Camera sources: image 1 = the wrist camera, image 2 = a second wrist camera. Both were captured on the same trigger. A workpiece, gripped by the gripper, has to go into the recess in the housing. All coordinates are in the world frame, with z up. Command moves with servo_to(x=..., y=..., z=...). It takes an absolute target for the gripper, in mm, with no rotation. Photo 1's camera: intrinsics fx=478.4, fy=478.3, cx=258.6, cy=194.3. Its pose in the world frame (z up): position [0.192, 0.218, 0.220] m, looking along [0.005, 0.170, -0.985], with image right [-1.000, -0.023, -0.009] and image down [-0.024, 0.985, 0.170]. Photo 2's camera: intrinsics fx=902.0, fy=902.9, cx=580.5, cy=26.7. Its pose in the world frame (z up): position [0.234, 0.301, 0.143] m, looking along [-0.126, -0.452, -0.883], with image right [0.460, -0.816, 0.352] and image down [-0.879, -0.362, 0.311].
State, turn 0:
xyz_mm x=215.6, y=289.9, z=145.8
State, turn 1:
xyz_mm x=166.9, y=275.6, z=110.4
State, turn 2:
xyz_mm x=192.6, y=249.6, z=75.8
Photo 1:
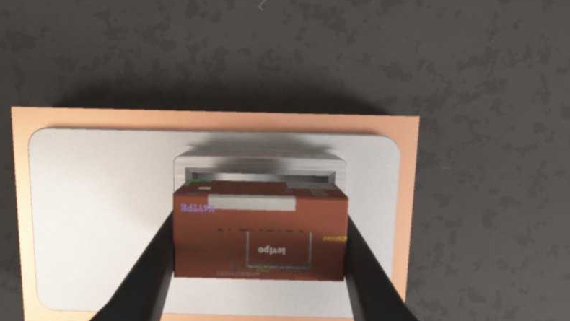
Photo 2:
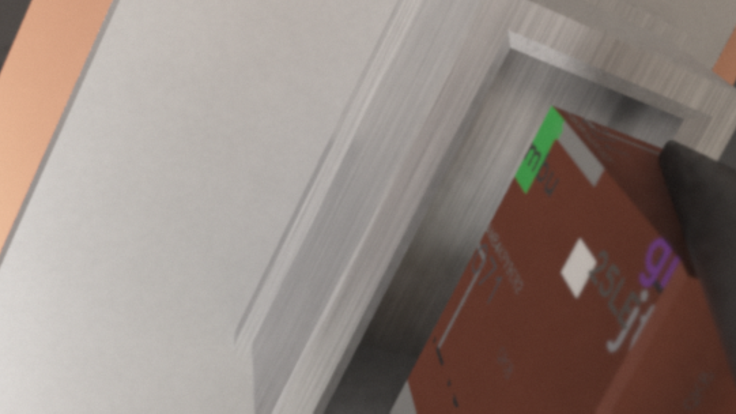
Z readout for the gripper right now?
75.8
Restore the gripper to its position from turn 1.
servo_to(x=166.9, y=275.6, z=110.4)
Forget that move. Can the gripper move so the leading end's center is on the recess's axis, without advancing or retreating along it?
servo_to(x=193.0, y=249.6, z=75.8)
